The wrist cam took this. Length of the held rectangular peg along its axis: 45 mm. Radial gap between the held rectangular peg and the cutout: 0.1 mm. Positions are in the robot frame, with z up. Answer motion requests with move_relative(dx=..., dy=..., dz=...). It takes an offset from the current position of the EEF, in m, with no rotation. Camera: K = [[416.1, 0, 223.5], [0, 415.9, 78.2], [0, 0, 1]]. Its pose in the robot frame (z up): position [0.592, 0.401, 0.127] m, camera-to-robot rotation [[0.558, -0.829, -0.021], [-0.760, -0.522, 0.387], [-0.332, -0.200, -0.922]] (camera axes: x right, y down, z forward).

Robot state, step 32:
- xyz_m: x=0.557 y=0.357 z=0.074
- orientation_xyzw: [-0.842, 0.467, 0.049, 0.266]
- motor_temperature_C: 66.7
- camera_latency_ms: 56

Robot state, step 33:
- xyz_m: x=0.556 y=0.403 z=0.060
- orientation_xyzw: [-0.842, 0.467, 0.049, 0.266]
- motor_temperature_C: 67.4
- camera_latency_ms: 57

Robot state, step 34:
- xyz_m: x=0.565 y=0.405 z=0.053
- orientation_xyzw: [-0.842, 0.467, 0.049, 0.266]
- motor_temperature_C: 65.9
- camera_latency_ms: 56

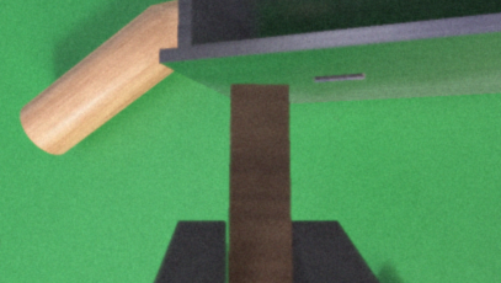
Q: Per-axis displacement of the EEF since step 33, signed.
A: x=0.009 y=0.002 z=-0.007
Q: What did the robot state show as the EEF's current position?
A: x=0.565 y=0.405 z=0.053
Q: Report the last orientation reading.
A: [-0.842, 0.467, 0.049, 0.266]
